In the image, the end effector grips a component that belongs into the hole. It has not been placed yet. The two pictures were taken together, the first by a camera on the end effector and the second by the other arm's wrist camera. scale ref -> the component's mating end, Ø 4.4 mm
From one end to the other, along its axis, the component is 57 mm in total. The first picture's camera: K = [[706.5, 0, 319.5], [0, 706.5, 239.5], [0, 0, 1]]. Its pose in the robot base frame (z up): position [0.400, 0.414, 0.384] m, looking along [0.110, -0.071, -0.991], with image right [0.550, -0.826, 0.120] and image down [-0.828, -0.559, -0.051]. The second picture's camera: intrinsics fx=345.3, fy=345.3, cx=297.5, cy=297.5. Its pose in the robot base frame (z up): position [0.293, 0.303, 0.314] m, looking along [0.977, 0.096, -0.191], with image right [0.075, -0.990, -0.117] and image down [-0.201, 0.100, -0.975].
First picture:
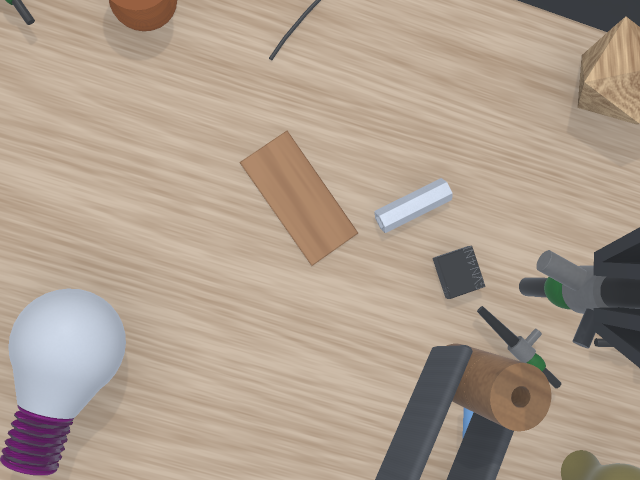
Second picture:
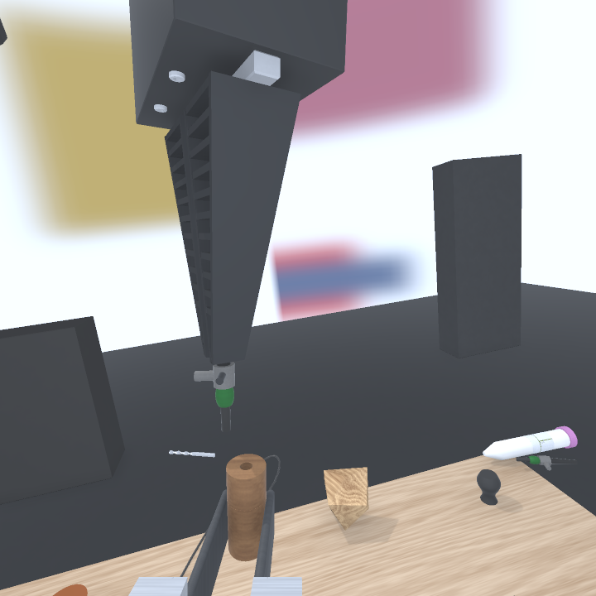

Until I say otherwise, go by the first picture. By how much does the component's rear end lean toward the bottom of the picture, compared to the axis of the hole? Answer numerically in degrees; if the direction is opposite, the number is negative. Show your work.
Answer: Tip at [526, 286]
30 mm back along its center line: [609, 290]
If it were straight, that would be at [609, 294]
The difference has a component of 3.2 px toward the top of the picture
At about 5.24 px/mm, that's 3.2 / 5.24 = 0.6 mm
Its rear end leans asin(0.6 / 30) = 1° that way, so its tip points toward the bottom of the picture
Final answer: -1

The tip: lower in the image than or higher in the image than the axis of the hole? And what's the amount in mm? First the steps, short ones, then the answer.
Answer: Tip at [526, 286], hole at [521, 397]
Gap along the axis ≈ 2.3 mm
Pushed straight in, it lands at [521, 286]
Its miss has a component of 108.0 px toward the top of the picture
Scale that way ≈ 4.28 px/mm
Offset = 108.0 / 4.28 = 25.2 mm
Final answer: 25.2 mm higher
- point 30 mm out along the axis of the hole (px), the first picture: [601, 428]
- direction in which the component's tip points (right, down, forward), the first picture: [-0.24, 0.04, 0.97]
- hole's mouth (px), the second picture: [246, 465]
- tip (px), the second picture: [226, 429]
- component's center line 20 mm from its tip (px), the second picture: [224, 389]
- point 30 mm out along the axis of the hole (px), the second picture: [245, 395]
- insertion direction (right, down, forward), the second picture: [-0.01, 0.99, 0.16]
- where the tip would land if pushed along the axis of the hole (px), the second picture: [226, 434]

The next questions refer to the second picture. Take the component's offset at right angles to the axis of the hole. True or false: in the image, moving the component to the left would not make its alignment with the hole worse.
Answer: False

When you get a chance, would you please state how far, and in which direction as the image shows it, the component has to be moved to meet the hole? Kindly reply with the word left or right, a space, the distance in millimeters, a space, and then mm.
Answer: right 8.1 mm
